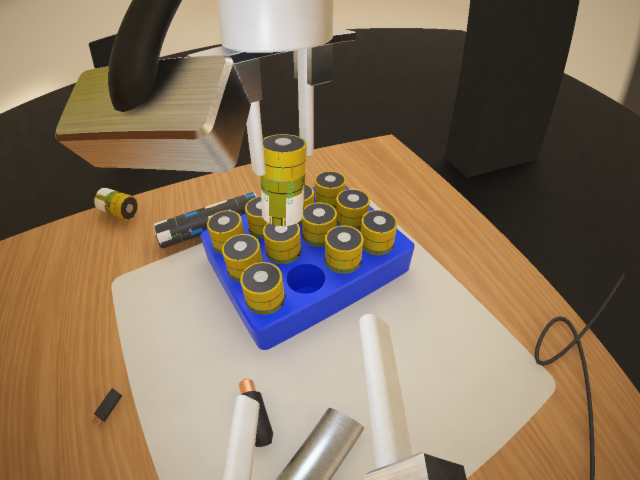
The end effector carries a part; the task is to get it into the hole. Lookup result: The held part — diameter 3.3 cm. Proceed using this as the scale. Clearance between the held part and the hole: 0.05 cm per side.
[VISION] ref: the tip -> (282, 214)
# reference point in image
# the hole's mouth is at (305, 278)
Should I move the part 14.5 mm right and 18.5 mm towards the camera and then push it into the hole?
No. Tilt the part's rear end 4.7° left and 4.5° towards the camera, pivoting on its tip. Then make that move, and push it straight in.
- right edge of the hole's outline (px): (325, 276)
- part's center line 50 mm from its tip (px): (283, 156)
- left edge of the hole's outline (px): (286, 279)
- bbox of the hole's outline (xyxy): [286, 263, 325, 293]
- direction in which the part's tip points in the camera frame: [-0.06, 0.78, 0.62]
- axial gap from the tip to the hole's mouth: 59.1 mm
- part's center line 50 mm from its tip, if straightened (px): (277, 159)
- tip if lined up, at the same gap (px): (302, 228)
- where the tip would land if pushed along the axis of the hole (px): (288, 264)
